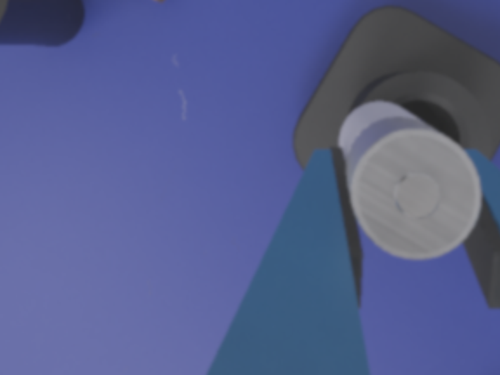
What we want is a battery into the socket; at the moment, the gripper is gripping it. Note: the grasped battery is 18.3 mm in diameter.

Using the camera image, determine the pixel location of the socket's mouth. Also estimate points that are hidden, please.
(421, 140)

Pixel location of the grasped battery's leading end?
(379, 142)

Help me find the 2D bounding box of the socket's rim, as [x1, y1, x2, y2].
[381, 100, 461, 180]

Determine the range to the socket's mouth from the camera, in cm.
18.8 cm

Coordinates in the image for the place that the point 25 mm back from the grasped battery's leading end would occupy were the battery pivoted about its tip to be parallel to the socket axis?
(390, 153)

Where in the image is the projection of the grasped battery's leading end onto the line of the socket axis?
(427, 144)

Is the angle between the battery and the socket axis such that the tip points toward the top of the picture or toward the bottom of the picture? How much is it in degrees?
1° up

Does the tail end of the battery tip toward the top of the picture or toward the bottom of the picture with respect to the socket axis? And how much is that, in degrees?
1° down

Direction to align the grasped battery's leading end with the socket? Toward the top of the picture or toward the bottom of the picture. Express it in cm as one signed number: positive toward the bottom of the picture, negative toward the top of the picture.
0.0
